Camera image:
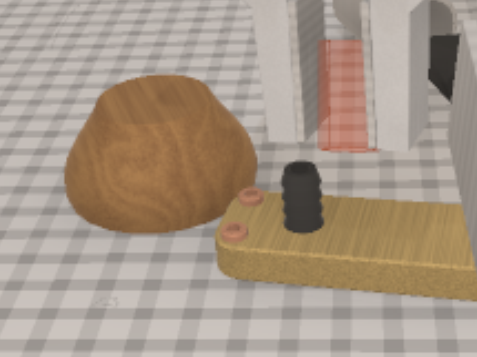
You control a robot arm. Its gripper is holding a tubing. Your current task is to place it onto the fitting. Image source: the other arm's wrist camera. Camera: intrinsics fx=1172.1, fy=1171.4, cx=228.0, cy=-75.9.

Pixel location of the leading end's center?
[349, 149]
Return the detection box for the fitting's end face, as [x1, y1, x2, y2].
[283, 160, 316, 176]
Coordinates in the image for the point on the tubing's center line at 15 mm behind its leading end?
[350, 87]
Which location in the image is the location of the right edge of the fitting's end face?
[316, 167]
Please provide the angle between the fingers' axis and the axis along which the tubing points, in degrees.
17.0°
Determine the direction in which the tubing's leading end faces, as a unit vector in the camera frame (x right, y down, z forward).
[-0.01, 0.99, -0.11]
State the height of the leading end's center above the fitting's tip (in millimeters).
4.5 mm
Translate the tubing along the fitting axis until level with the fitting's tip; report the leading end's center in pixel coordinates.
[350, 166]
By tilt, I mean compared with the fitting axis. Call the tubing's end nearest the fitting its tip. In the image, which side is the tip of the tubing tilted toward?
Left
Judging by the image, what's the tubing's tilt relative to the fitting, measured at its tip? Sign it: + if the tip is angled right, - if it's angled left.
-3.9°
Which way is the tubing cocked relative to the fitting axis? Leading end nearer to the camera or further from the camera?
Nearer
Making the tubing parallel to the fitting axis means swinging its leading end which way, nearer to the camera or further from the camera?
Further
